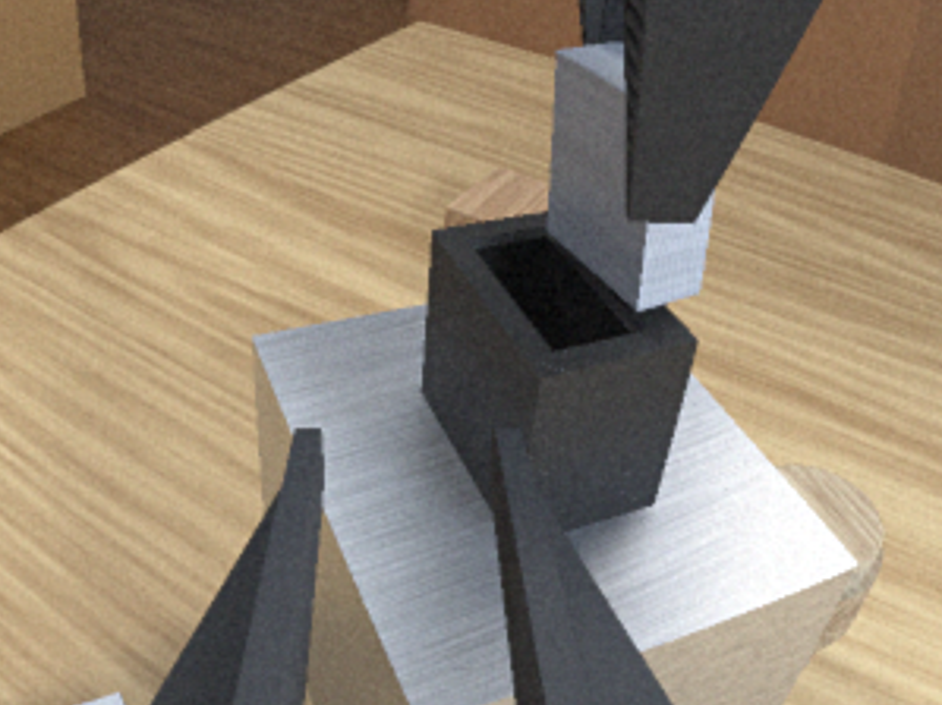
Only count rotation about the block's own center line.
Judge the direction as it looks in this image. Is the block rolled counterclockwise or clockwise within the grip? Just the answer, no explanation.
counterclockwise

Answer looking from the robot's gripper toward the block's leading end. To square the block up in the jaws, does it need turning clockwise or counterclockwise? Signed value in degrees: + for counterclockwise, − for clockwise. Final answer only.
-23

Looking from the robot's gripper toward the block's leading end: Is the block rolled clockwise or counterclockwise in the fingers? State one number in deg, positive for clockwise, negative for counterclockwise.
-23
